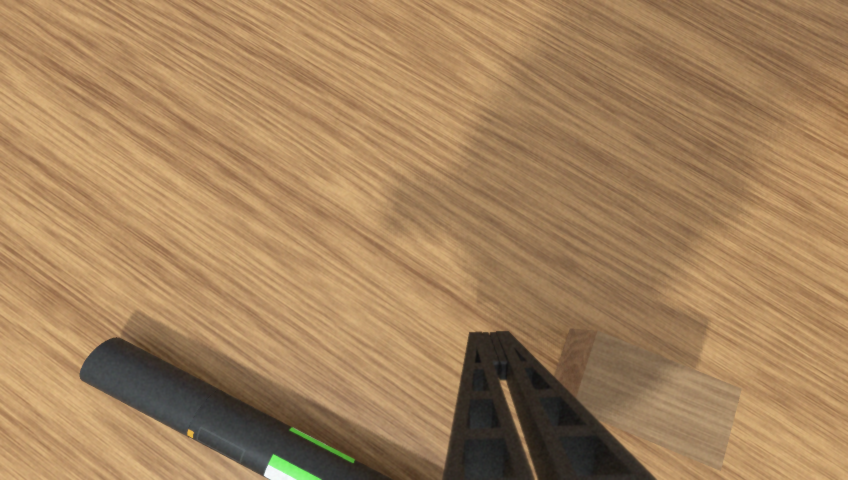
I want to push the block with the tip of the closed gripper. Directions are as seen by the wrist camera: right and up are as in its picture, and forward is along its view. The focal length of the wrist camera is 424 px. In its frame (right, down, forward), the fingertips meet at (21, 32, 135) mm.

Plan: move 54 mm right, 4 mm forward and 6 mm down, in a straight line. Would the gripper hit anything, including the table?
Yes.

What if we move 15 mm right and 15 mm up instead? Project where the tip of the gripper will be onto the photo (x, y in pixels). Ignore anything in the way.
(534, 293)
